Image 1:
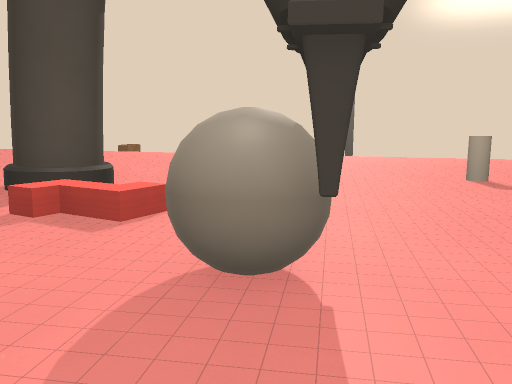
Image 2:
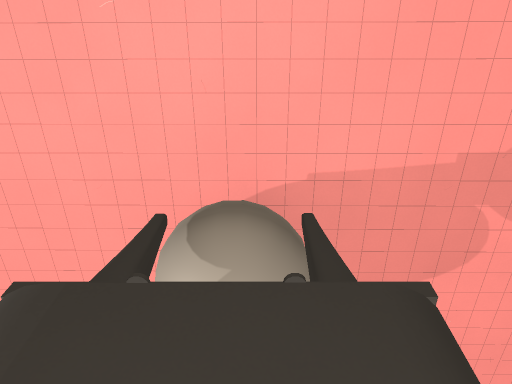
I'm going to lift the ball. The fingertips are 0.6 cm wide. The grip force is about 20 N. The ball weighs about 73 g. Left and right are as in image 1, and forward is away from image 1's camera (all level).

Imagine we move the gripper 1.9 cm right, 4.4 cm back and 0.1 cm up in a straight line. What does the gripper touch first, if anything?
Nothing
